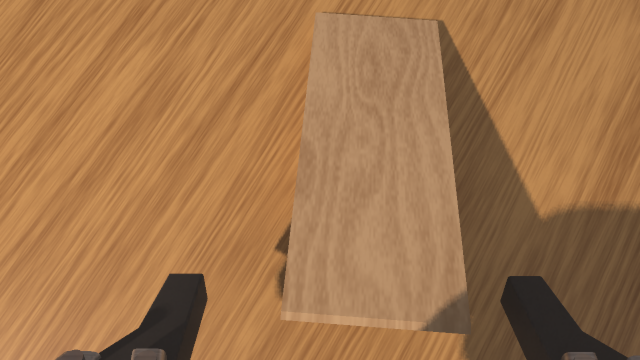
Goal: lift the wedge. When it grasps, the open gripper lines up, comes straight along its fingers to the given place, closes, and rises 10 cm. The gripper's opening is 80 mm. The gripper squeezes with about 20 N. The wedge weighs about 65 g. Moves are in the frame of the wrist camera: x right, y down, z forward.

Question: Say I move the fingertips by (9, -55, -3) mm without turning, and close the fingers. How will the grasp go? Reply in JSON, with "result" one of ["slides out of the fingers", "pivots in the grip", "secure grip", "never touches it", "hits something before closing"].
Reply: {"result": "never touches it"}
